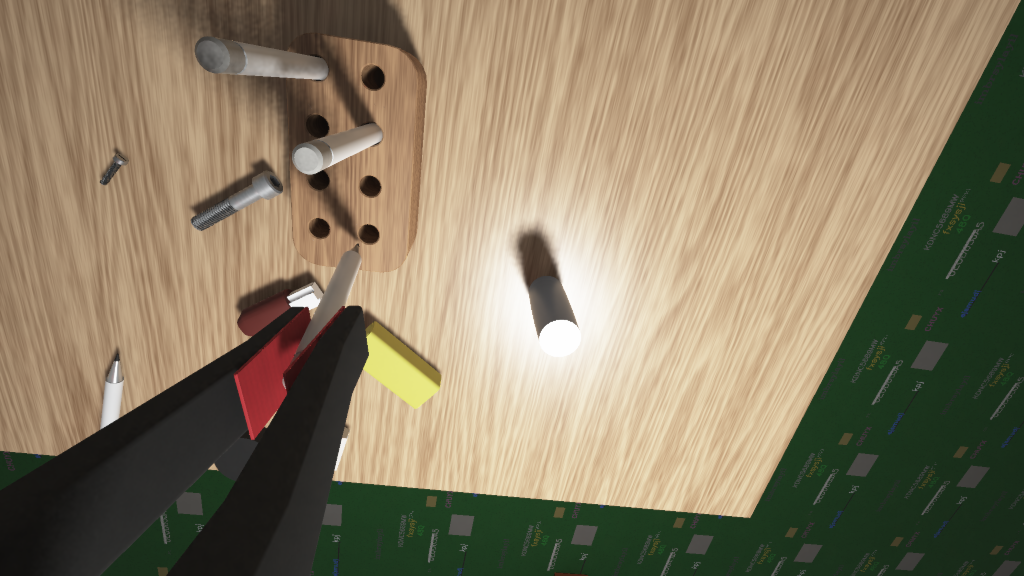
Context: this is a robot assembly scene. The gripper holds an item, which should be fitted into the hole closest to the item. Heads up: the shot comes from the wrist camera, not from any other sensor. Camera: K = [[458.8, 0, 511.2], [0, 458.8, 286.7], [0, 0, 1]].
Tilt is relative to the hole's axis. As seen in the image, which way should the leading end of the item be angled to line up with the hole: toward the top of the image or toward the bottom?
bottom

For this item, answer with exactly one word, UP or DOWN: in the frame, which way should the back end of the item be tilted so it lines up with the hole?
UP

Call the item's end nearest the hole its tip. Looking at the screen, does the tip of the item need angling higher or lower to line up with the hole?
Lower

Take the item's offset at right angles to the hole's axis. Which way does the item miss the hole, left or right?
left

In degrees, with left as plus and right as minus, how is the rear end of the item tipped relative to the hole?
-5.0°

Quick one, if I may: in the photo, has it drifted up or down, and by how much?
Down, 4.1 mm
